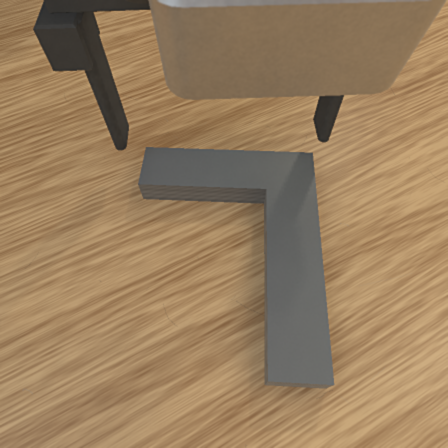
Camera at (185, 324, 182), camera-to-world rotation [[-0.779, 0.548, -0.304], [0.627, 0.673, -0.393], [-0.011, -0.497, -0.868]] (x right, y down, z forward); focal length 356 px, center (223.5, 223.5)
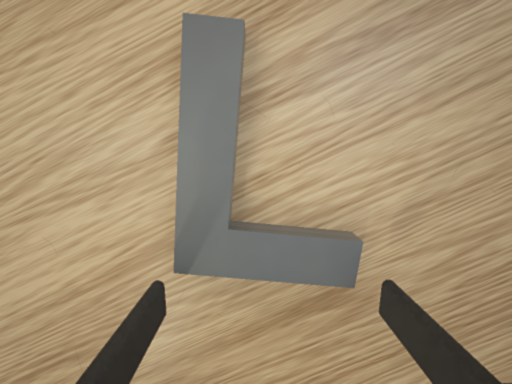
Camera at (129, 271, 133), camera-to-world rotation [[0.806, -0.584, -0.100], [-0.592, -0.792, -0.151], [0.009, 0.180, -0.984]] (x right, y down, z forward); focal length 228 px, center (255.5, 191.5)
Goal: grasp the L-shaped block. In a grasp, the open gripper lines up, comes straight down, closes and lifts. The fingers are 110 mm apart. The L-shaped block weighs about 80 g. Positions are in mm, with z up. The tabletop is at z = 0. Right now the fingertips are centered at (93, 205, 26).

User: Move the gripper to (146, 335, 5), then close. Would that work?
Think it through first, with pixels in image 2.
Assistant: Open fingertips: (94, 25) and (315, 26)
Their height above the table: 5 mm
Way in: clear.
The fingers overlap it by 10 mm from their tips.
Width at the pads: 28 mm
Once gripped, the pads press on it head-on.
Weight: about 80 g
Center of mass: (240, 194), 82 mm horizontally from the middle of where it's gripped
The pads can hold that.
Answer: Yes

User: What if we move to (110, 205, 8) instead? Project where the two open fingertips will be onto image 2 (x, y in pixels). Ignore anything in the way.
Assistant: (201, 261) and (388, 261)
